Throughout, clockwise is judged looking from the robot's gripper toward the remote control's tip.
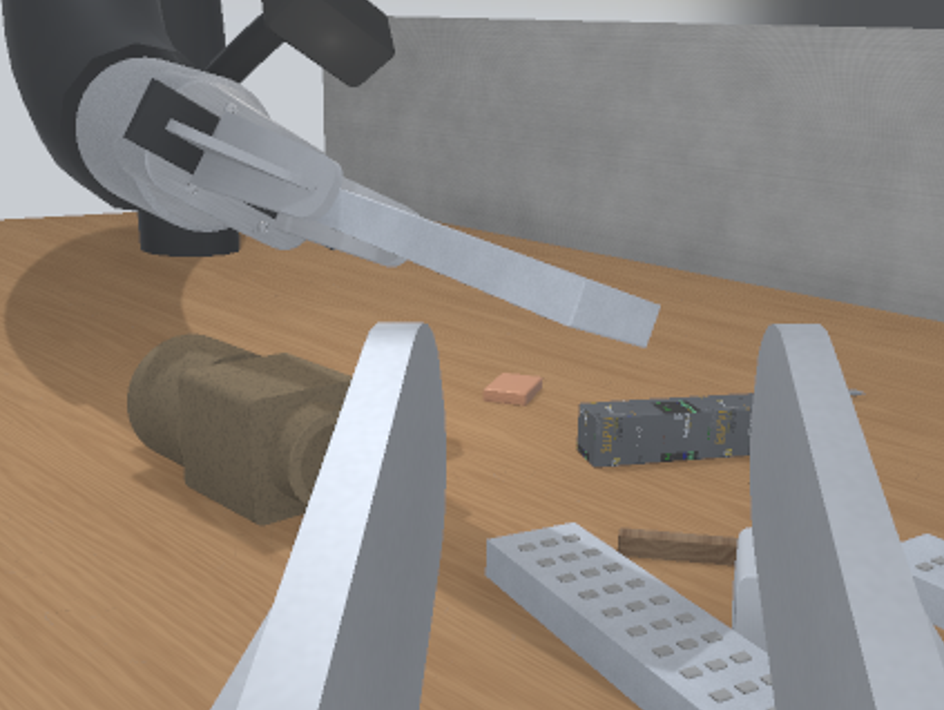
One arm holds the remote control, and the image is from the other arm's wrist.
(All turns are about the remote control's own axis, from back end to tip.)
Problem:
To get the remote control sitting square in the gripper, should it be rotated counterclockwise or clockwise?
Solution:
Counterclockwise
